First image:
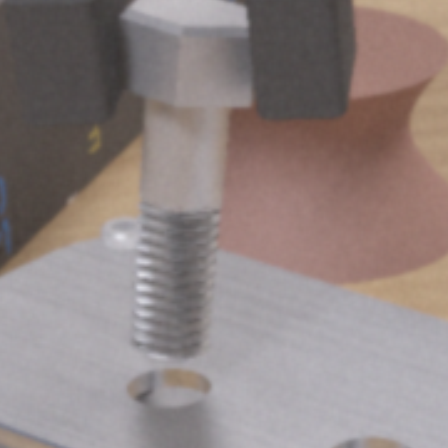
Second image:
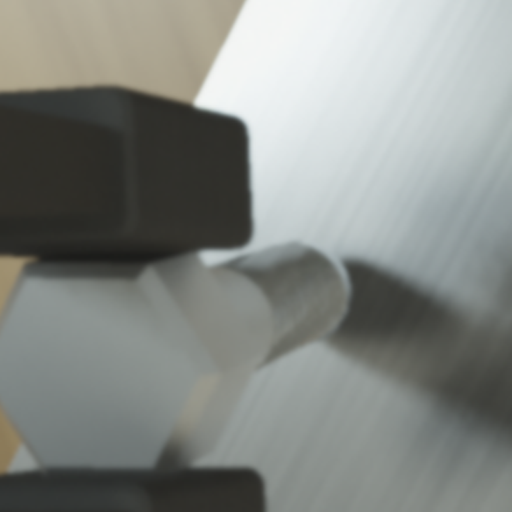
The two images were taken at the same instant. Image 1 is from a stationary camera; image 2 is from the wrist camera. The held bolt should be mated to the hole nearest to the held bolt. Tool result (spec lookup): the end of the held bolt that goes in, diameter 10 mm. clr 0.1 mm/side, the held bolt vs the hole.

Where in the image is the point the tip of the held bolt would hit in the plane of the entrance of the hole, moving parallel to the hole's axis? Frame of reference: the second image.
(318, 290)

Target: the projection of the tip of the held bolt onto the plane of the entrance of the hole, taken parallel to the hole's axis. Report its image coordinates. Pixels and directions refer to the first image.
(170, 380)

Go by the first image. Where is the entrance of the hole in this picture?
(169, 387)

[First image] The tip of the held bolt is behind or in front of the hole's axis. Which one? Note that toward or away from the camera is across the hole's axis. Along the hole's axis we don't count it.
Behind

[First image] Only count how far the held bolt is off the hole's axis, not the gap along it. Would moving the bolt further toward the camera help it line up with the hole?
Yes

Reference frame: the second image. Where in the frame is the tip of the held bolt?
(297, 292)

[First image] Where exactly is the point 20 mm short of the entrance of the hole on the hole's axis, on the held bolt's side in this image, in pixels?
(159, 236)

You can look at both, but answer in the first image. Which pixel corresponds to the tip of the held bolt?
(168, 349)

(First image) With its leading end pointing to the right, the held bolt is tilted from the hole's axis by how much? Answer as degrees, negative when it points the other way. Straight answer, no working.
-7.5

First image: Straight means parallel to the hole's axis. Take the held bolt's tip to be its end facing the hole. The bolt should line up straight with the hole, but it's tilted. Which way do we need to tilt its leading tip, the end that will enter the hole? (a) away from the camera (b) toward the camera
a

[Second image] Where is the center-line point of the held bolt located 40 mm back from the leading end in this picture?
(102, 369)

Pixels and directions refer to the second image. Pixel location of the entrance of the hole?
(301, 292)

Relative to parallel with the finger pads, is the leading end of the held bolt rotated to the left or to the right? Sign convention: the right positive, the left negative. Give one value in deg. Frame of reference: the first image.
-9.8

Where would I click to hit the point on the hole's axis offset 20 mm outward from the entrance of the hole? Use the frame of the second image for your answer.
(194, 298)

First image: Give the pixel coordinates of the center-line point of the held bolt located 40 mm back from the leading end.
(194, 25)
